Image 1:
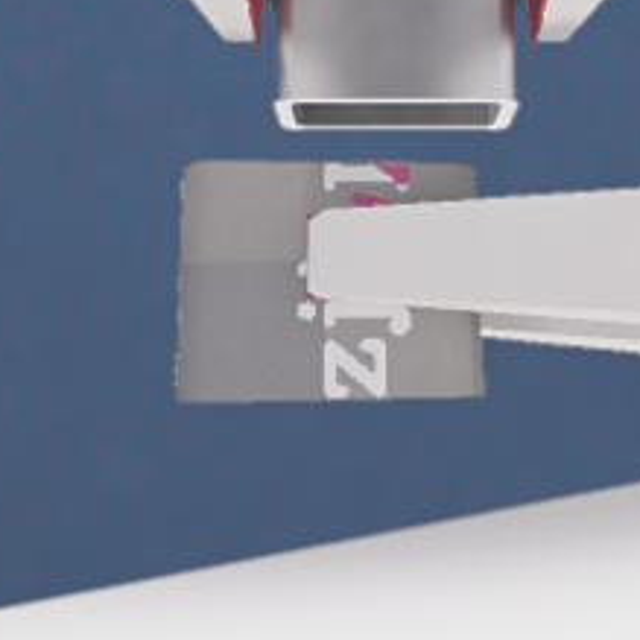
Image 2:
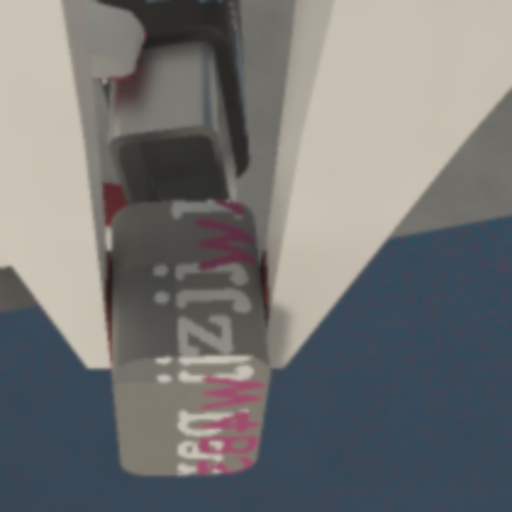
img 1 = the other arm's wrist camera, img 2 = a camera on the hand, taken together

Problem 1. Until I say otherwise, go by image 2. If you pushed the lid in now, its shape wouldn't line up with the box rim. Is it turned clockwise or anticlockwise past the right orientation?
It's turned clockwise past it.
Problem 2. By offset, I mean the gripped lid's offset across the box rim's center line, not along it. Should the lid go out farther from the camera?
No
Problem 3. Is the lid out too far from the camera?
Yes
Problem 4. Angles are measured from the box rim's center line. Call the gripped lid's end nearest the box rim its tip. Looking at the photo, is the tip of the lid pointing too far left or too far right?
It's pointing too far left.
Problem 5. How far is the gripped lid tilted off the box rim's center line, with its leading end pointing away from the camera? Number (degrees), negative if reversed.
1
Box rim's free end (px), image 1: (395, 115)
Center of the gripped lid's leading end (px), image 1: (326, 175)
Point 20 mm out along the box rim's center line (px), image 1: (396, 266)
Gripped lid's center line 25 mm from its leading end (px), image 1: (326, 374)
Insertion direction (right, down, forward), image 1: [0.00, -0.95, 0.32]
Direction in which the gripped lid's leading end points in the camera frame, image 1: [-0.02, -0.96, 0.29]
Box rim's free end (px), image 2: (177, 198)
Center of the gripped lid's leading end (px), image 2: (182, 274)
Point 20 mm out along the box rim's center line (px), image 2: (179, 301)
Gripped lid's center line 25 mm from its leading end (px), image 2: (189, 406)
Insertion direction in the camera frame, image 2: [-0.01, -0.87, 0.49]
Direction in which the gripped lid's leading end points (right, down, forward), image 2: [-0.04, -0.86, 0.51]
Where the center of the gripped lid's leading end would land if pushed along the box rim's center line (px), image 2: (181, 234)
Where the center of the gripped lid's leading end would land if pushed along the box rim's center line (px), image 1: (326, 113)
